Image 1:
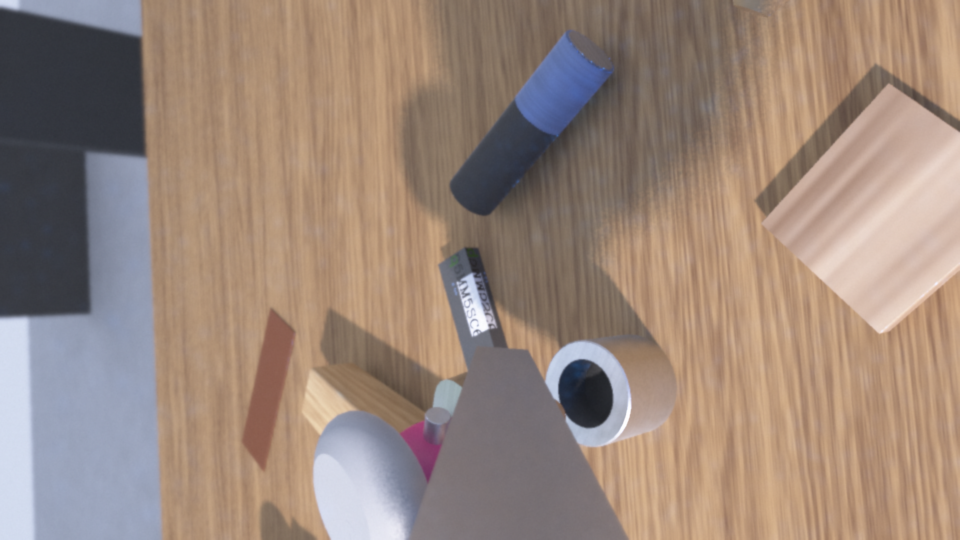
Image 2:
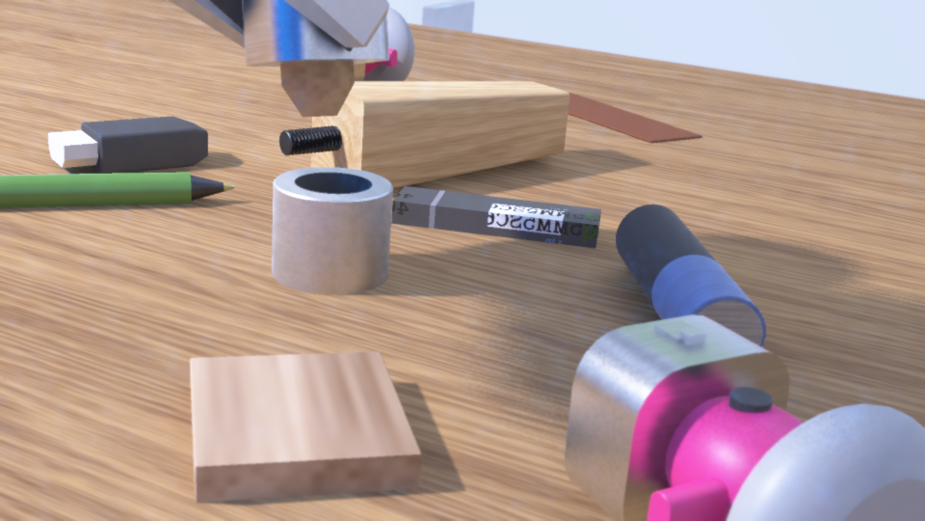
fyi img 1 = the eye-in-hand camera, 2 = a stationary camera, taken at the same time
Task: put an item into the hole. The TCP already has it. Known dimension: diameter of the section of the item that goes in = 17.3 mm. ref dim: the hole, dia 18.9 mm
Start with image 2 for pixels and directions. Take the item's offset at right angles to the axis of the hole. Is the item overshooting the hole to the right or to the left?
left
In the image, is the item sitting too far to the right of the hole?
No
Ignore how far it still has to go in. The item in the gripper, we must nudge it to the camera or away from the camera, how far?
Away from the camera, 0.7 mm.
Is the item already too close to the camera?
Yes
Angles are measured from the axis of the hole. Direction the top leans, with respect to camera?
Away from the camera.
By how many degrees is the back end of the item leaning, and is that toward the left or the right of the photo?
5°, toward the left.
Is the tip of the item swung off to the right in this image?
Yes.
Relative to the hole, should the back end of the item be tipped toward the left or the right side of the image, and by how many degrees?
Toward the right side, 5 degrees
